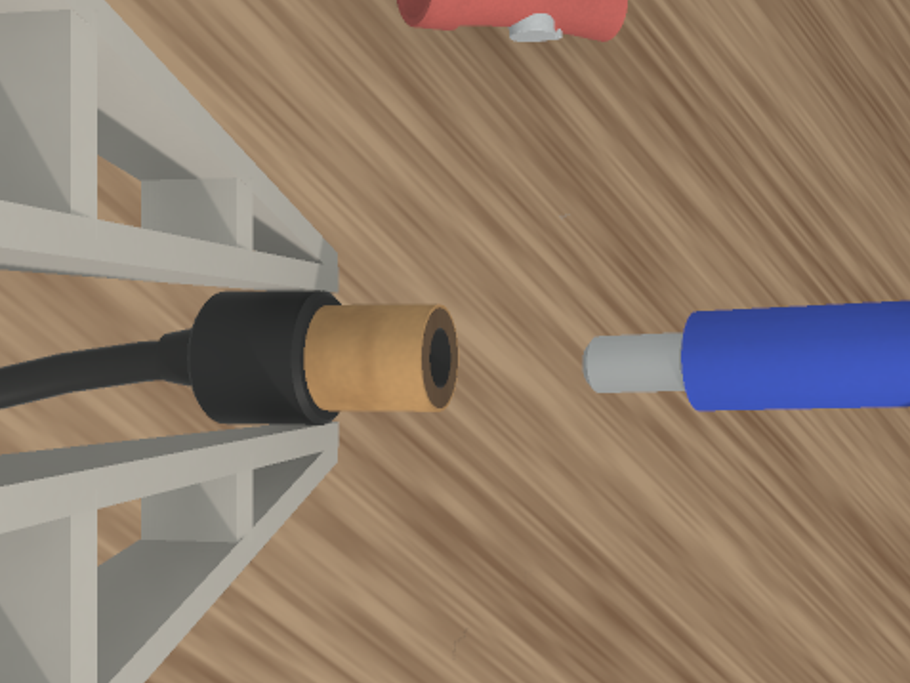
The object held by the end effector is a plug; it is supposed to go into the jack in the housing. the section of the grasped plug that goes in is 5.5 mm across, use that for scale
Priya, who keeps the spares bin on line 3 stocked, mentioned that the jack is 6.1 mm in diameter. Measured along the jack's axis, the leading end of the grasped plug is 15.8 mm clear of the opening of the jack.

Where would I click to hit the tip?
(590,364)
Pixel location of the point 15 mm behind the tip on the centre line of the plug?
(738,359)
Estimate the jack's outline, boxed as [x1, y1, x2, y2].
[429, 327, 450, 388]
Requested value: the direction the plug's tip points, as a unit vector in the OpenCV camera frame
[-0.93, 0.04, 0.36]
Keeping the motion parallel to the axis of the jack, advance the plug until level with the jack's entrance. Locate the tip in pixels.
(435,364)
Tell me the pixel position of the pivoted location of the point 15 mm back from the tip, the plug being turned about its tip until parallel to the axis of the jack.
(744,365)
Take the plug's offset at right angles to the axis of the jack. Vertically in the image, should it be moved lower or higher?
Higher
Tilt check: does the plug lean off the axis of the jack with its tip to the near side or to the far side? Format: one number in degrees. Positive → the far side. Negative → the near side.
10.3
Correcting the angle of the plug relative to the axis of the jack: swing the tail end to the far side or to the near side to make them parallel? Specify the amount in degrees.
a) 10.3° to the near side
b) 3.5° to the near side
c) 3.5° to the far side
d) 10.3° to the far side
d
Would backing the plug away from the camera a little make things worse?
No
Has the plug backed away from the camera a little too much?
No
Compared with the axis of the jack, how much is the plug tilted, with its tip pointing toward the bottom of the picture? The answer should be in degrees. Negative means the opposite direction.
2.1
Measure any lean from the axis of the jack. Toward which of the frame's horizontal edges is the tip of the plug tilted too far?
Toward the bottom edge
